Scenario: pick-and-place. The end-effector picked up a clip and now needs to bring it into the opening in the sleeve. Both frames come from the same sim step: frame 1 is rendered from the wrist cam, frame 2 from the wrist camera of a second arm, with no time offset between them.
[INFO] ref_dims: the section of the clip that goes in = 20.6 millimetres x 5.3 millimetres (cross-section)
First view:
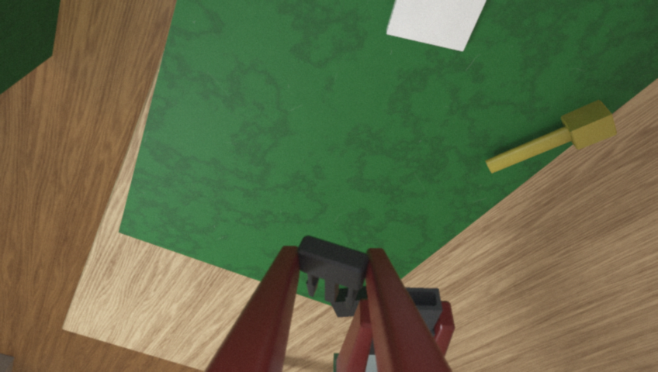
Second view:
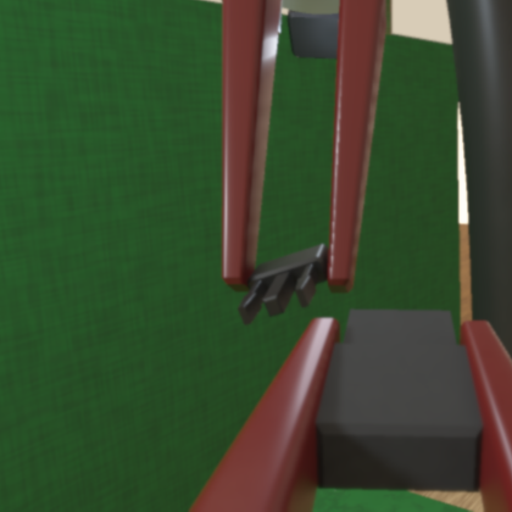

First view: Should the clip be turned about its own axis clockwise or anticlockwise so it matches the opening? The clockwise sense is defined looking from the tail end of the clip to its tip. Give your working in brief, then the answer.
Across its tip, its midline runs from [311, 290] to [353, 304]
Matched to the opening, that would run from [309, 296] to [354, 297]
So it's rolled about 19° clockwise
Answer: anticlockwise
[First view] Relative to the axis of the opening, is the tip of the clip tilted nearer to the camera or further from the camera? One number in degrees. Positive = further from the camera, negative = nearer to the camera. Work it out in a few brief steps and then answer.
If it were straight, the clip would be seen about 26° from end-on
It's seen about 26° from end-on
Its tail end leans 26 - 26 = 0°
Answer: 0
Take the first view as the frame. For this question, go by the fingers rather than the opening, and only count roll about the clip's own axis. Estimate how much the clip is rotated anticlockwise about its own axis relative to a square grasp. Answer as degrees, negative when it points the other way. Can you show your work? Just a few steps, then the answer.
Across its tip, its midline runs from [311, 290] to [353, 304]
Square in the fingers, that would run from [309, 296] to [354, 297]
So it's rolled about 19° clockwise
Answer: -19
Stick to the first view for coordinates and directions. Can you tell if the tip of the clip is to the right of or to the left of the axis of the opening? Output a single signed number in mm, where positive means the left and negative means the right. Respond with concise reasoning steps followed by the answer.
Tip at [331, 297], opening at [410, 298]
Gap along the axis ≈ 5.4 mm
Pushed straight in, it lands at [331, 302]
Its miss has a component of 76.8 px to the left
Scale that way ≈ 2.38 px/mm
Offset = 76.8 / 2.38 = 32.3 mm
Answer: +32.3
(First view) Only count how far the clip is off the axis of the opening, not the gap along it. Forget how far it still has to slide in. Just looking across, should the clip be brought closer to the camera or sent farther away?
farther away
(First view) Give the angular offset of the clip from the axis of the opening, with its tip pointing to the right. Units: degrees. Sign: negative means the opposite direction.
0
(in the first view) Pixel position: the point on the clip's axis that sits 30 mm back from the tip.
[332, 259]
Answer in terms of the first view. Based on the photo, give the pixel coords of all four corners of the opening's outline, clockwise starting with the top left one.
[384, 290], [435, 292], [437, 306], [385, 304]
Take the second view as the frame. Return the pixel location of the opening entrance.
[399, 328]
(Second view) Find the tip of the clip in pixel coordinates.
[272, 307]
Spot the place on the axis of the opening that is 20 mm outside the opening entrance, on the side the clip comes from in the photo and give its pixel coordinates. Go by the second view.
[400, 299]
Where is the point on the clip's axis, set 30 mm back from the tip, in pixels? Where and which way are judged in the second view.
[292, 270]
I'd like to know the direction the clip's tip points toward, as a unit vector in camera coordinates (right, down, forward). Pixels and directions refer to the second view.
[-0.03, 0.26, -0.96]
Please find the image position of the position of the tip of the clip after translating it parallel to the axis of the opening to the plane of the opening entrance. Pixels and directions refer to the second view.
[268, 315]
